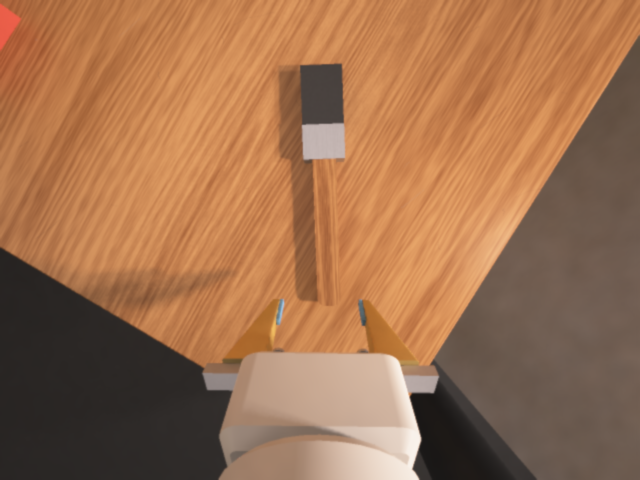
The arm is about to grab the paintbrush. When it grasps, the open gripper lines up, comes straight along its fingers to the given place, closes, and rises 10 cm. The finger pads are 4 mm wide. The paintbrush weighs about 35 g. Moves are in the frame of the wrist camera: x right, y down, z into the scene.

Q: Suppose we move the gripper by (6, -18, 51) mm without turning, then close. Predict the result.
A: It's held firmly, and lifts cleanly.

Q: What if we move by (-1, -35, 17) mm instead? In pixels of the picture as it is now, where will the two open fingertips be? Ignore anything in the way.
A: (285, 242) and (353, 242)

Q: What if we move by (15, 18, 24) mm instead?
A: (309, 319) and (374, 320)

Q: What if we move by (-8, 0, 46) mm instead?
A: (281, 287) and (339, 288)

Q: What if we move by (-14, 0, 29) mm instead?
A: (269, 292) and (332, 292)

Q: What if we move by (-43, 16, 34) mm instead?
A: (231, 313) and (293, 314)

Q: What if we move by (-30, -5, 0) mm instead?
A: (233, 292) and (308, 293)

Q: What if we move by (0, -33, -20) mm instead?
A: (279, 247) and (363, 247)
